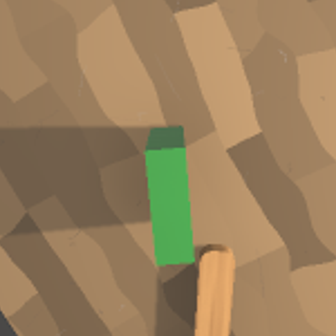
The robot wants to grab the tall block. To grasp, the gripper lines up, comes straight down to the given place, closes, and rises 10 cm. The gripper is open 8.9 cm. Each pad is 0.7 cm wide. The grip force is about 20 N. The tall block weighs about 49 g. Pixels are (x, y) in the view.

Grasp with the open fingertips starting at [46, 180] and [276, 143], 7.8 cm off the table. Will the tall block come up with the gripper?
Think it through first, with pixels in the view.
Way in: clear.
Between the pads: nothing. They close 0.7 cm short of it.
Answer: No.
